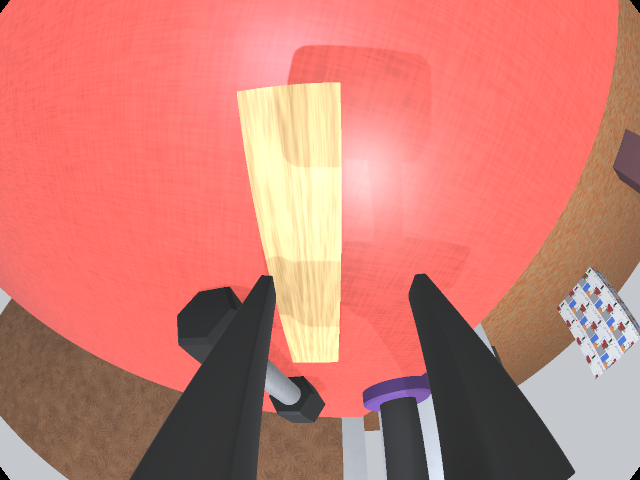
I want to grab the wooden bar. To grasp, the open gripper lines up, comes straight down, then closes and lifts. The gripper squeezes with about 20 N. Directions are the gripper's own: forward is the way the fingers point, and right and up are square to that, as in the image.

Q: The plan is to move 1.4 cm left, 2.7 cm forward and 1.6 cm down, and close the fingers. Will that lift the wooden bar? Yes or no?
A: Yes

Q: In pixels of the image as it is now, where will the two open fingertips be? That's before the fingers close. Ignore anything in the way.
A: [261, 269] and [368, 269]

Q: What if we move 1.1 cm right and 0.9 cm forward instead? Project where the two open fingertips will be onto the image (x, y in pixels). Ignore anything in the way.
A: [301, 271] and [426, 269]

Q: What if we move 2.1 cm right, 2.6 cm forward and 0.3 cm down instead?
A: [323, 254] and [432, 253]

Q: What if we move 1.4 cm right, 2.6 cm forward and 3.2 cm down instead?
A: [310, 293] and [408, 290]

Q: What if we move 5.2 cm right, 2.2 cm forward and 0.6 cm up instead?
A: [386, 244] and [483, 243]
